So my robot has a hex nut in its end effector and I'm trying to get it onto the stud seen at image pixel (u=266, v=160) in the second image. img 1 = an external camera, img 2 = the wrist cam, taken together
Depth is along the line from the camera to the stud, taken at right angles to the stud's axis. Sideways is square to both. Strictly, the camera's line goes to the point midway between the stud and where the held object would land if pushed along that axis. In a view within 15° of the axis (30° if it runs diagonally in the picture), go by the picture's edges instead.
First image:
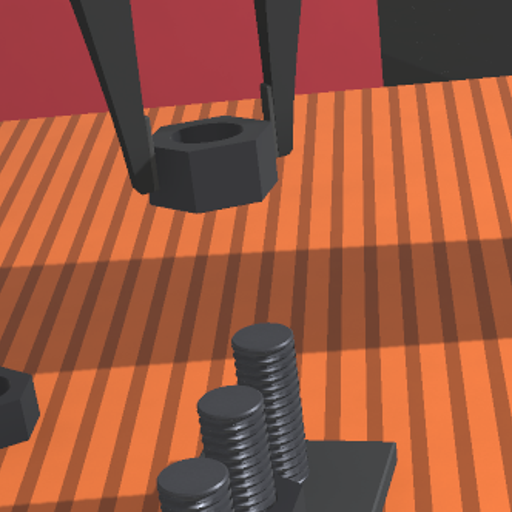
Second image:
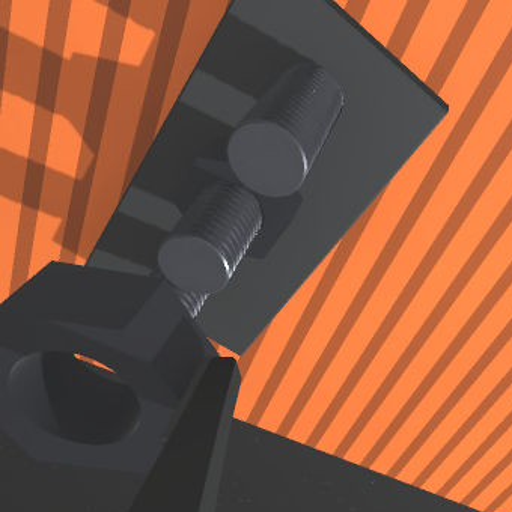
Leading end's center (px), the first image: [214, 193]
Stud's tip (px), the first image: [262, 335]
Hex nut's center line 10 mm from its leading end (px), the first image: [210, 158]
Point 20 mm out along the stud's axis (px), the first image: [254, 276]
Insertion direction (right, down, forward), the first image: [0.10, 0.85, 0.52]
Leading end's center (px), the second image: [121, 343]
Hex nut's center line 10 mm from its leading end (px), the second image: [96, 375]
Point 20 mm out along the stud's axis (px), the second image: [241, 196]
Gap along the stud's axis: 5.4 cm
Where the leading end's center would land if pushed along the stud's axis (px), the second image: [218, 212]
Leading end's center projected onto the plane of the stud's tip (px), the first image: [238, 367]
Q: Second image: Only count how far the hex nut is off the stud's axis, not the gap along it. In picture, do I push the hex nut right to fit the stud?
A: Yes
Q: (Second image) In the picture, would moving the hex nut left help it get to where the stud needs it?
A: No
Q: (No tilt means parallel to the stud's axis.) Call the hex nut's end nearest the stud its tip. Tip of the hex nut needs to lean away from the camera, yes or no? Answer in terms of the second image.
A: No
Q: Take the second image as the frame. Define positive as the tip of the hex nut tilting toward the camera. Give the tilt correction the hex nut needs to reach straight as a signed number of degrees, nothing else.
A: 4
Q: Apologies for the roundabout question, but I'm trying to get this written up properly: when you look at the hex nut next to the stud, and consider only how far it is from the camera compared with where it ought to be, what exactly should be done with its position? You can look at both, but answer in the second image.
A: Move it closer to the camera
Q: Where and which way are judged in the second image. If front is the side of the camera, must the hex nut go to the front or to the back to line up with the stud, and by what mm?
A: To the front, 21 mm.
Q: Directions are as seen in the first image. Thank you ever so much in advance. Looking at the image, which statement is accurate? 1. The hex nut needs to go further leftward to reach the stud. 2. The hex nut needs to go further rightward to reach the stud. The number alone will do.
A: 2
